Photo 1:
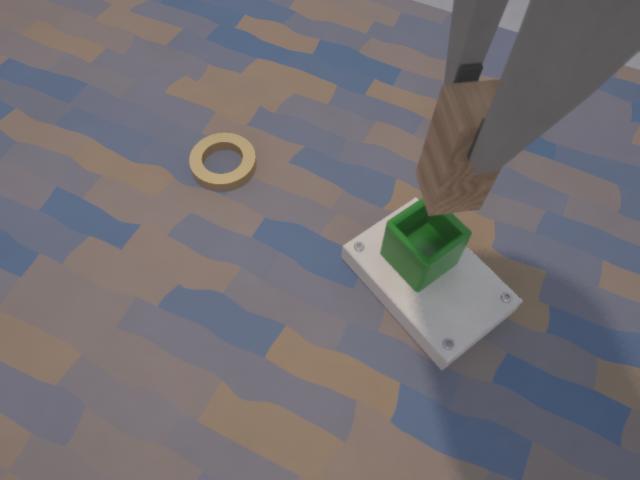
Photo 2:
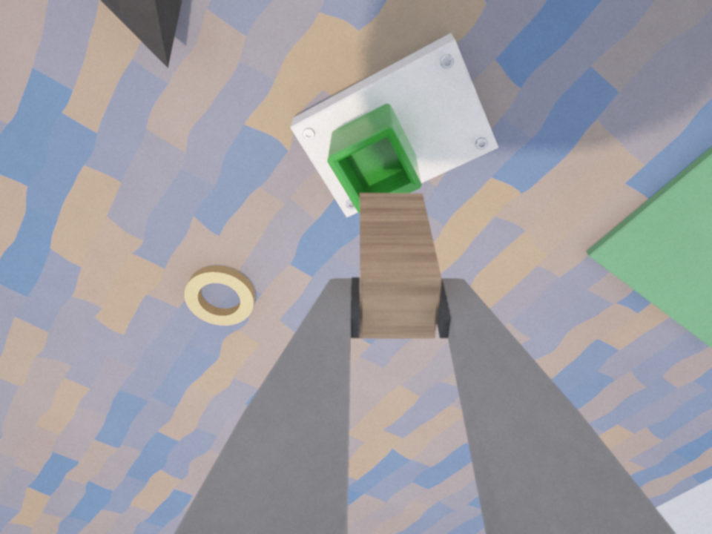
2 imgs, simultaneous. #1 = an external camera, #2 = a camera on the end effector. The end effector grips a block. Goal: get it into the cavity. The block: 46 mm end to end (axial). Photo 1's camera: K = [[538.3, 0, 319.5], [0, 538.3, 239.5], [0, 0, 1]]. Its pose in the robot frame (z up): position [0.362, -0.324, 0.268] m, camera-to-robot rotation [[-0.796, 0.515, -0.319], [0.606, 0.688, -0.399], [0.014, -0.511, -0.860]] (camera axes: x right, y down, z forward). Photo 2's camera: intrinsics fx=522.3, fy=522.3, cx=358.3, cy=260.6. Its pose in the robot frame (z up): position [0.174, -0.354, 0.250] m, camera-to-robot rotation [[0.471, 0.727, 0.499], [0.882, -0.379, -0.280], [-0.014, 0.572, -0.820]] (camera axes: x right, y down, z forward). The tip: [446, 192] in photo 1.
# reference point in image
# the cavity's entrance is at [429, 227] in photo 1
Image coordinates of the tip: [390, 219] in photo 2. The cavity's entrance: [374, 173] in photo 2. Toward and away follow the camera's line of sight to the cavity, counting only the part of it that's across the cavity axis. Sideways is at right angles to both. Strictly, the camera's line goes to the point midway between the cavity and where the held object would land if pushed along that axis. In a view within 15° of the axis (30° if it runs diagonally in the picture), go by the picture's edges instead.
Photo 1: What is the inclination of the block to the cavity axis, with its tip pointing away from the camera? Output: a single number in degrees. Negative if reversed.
0

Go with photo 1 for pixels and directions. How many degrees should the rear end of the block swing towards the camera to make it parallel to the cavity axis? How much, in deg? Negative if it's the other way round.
0

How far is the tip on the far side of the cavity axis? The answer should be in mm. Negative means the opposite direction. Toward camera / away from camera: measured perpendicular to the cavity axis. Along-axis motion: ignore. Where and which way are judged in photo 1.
-4.2

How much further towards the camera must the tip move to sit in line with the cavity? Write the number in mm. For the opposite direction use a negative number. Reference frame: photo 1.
-4.2

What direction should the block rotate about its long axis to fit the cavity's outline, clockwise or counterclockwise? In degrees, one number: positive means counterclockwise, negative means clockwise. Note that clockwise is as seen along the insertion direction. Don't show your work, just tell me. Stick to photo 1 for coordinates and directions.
+28

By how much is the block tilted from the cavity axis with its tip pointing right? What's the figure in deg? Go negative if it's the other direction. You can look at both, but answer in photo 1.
-1
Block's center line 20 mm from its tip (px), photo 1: [460, 157]
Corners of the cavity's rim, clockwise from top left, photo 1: [395, 223], [430, 200], [463, 231], [428, 257]
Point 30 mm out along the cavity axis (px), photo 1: [444, 185]
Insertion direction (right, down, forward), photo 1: [-0.01, 0.51, 0.86]
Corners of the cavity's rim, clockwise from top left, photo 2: [337, 162], [387, 137], [411, 184], [363, 206]
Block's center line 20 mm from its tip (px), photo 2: [393, 254]
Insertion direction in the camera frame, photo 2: [0.01, -0.57, 0.82]
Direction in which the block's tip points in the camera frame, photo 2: [0.00, -0.56, 0.83]
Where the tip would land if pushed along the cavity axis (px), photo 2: [387, 175]
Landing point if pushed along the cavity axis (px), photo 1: [430, 236]
